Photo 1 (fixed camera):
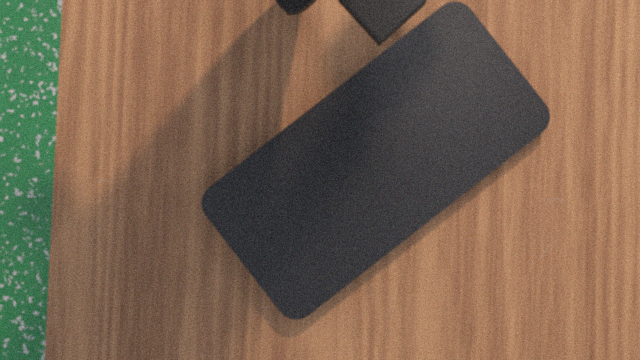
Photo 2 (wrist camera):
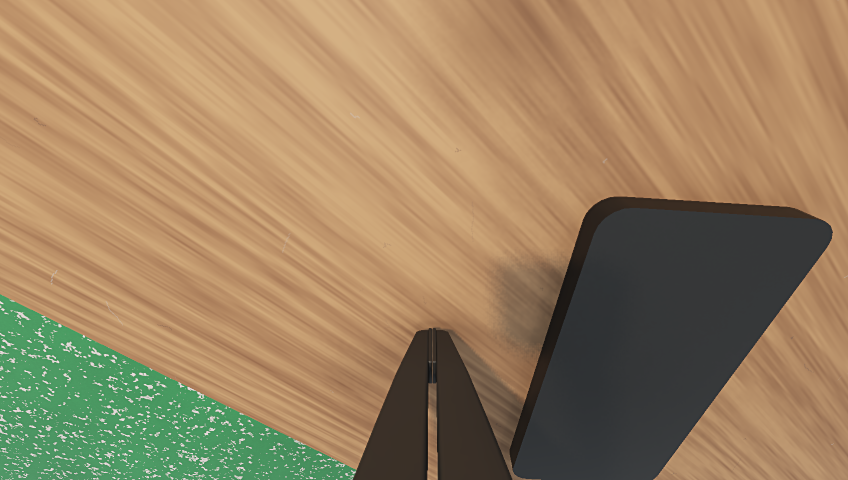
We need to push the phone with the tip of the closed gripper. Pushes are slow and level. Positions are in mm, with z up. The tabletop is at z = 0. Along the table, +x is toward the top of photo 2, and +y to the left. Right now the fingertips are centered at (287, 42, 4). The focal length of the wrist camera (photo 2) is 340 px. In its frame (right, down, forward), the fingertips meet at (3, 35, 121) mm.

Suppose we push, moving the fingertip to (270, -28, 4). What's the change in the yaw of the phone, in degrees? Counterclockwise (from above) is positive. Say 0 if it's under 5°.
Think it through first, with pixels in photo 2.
The push goes from (432, 338) to (618, 374).
In photo 2, it goes mostly right.
The center of mass is at (627, 374).
The push's line passes through the center of mass.
Pushing right, through the center of mass, slides it with almost no turn.
Answer: 0
